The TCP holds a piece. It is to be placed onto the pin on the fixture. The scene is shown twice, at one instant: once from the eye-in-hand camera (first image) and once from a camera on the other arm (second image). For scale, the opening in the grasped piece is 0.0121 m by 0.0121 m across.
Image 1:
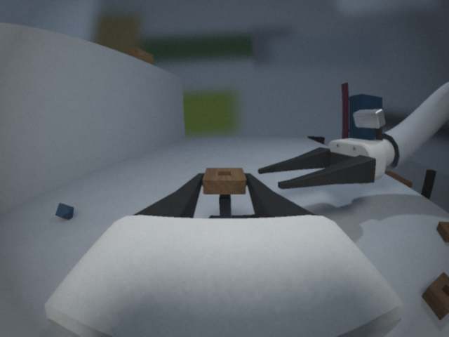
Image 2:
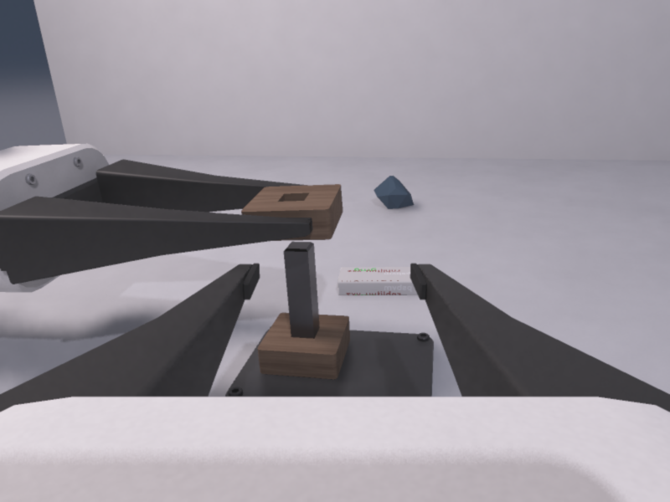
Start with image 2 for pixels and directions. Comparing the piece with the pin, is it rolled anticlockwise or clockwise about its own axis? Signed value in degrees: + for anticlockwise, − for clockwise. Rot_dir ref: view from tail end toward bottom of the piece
3
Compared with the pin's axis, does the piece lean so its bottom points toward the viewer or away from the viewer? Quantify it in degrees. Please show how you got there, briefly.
Bottom at (297, 225)
10 mm back along its center line: (294, 204)
If it were straight, that would be at (295, 204)
The difference has a component of 0.2 px toward the viewer
At about 0.56 px/mm, that's 0.2 / 0.56 = 0.4 mm
Its tail end leans asin(0.4 / 10) = 2° that way, so its bottom points away from the viewer
Final answer: 2° away
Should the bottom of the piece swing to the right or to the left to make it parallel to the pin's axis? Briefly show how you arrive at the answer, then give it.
Bottom at (297, 225)
10 mm back along its center line: (294, 204)
If it were straight, that would be at (295, 204)
The difference has a component of 0.8 px to the left
At about 2.21 px/mm, that's 0.8 / 2.21 = 0.4 mm
Its tail end leans asin(0.4 / 10) = 2° that way, so its bottom points to the right
Final answer: Left
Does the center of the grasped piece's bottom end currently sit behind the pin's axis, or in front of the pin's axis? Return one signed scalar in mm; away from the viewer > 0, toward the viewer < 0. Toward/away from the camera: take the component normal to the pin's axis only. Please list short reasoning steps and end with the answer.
Image 2: bottom at (297, 225), pin at (298, 245)
Image 1: bottom at (224, 186), pin at (224, 195)
Let g be the gap along the axis, d the offset away from image 2's camera, and s the offset to the right in image 2
s ≈ -0.1 mm
In image 2 it looks 9.1 mm out along the axis: 0.94 g + 0.33 d = 9.1
In image 1 it looks 0.0 mm across the axis (right is positive): -0.97 d - 0.23 s = 0.0
Solving: g = 9.7 mm, d = 0.0 mm
Final answer: 0.0
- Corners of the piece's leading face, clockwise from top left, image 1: (206, 179), (242, 179), (245, 194), (203, 194)
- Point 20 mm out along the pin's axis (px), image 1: (224, 176)
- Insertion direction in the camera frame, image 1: [0.04, 0.96, 0.26]
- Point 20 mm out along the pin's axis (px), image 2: (295, 203)
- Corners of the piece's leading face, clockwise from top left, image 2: (268, 213), (343, 210), (331, 240), (244, 241)
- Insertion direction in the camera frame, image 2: [0.05, 0.94, 0.35]
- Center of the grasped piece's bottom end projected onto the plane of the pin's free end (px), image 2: (298, 245)
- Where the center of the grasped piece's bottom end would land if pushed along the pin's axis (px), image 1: (224, 195)
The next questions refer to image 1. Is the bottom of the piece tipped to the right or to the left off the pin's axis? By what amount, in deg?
3° left
